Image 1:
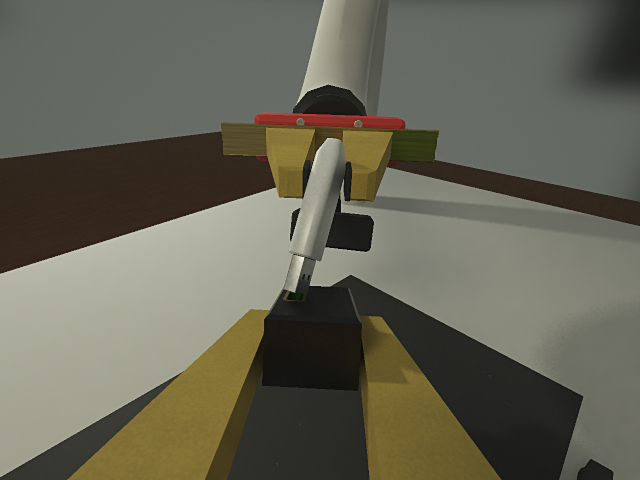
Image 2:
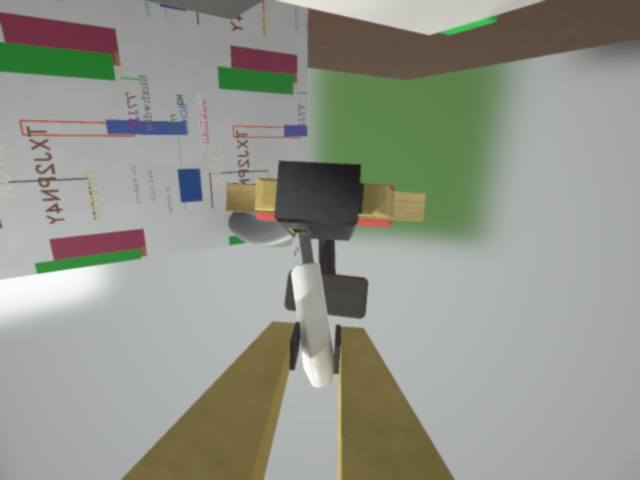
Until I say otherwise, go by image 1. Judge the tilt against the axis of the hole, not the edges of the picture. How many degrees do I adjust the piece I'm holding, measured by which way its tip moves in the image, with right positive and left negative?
13°
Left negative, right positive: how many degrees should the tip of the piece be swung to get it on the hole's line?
13°
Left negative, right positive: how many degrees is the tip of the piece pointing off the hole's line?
-13°
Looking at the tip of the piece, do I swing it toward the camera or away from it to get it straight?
Away
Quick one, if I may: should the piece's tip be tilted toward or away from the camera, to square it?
Away
